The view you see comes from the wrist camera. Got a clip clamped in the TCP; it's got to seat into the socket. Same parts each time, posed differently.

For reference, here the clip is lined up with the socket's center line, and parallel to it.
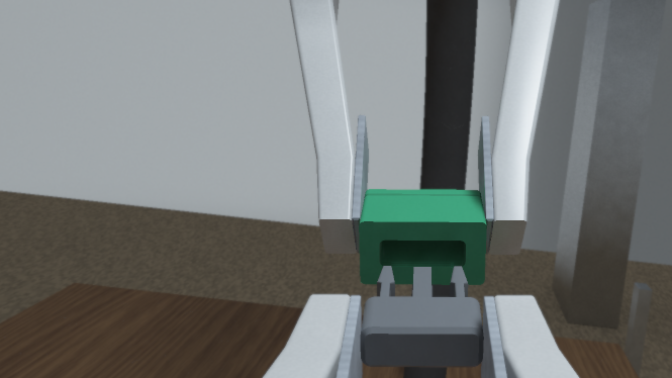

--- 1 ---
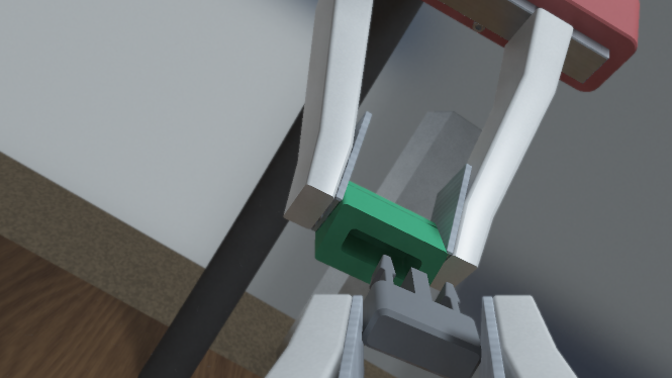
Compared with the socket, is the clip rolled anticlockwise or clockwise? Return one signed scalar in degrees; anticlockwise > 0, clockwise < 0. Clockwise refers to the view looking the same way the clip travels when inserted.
2
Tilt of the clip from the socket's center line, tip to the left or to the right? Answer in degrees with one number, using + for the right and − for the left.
2

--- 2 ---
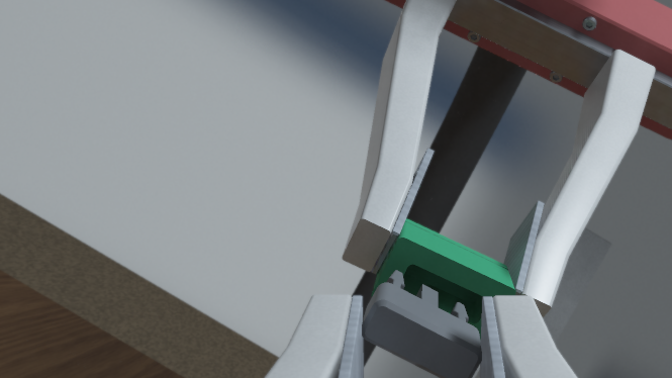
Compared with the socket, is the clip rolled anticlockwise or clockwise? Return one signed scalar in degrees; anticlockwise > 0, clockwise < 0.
-3
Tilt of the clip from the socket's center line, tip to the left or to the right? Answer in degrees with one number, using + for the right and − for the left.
0

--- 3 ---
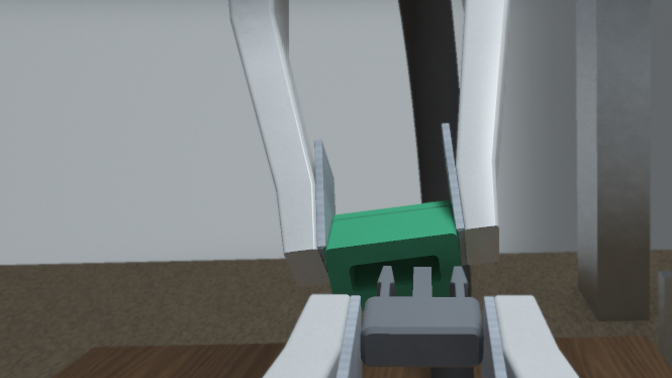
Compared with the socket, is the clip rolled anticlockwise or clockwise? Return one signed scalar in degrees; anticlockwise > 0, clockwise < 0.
-8
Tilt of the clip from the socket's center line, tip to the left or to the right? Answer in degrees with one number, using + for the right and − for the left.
2
